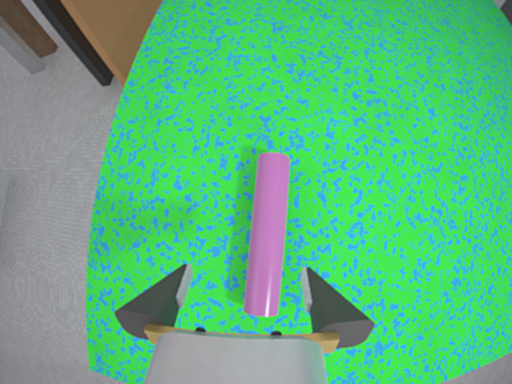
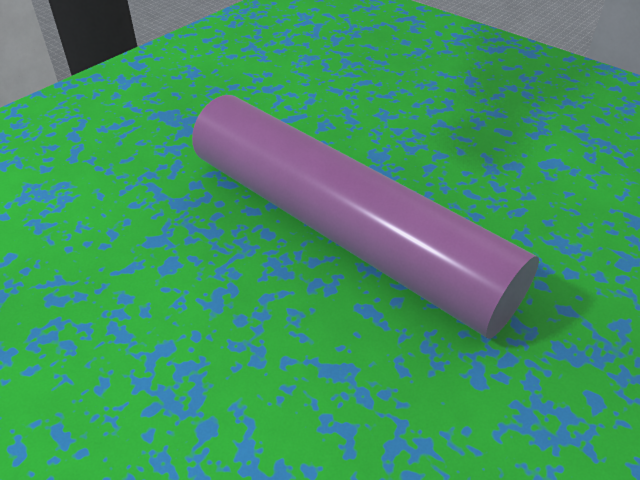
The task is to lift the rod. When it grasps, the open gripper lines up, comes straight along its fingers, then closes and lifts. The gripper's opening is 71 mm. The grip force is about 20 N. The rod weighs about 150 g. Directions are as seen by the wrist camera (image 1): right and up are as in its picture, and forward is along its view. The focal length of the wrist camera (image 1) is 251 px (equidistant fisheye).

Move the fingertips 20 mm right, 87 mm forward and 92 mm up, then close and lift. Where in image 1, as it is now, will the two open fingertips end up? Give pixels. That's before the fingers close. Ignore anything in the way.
(233, 149) and (306, 150)

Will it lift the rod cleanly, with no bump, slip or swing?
No

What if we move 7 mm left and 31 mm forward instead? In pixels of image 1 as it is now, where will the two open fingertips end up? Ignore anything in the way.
(192, 256) and (284, 259)

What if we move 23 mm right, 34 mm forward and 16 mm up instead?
(231, 237) and (323, 238)
